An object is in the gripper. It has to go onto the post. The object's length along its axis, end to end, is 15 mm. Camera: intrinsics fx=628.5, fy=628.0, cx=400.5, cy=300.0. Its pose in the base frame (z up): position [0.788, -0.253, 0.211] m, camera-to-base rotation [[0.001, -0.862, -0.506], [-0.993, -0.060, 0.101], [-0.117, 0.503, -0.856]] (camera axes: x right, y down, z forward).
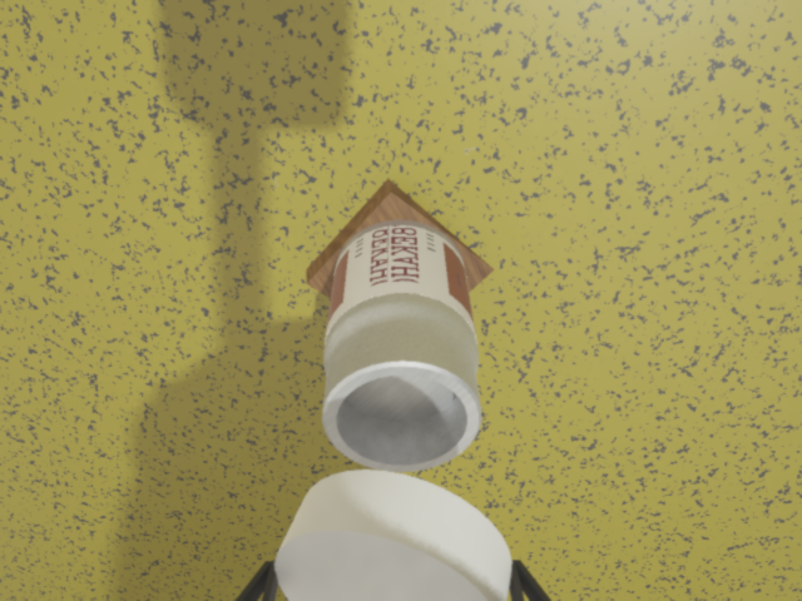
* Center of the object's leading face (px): [403, 542]
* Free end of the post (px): [402, 423]
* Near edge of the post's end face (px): [401, 366]
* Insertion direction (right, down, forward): [-0.01, -0.60, 0.80]
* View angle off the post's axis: 48 degrees
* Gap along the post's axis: 38.6 mm
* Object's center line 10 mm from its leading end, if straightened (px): [403, 583]
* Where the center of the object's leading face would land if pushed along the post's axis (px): [401, 418]
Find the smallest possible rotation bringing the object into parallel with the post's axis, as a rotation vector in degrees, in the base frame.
[17, 0, 2]
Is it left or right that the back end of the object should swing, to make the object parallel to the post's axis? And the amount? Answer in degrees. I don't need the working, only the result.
17 degrees right
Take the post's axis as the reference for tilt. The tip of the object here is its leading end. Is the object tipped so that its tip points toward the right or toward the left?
Its tip points toward the right.
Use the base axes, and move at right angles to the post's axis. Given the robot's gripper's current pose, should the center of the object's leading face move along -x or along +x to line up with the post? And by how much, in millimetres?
2.0 mm -x
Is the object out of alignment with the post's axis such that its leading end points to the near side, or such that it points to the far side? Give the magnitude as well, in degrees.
0 degrees
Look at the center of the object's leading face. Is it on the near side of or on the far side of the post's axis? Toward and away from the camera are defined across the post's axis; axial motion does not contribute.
Near side
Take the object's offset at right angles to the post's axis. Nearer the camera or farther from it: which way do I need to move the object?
Farther from it.
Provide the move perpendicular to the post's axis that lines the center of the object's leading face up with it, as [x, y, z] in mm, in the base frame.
[-2.0, -0.1, -0.2]
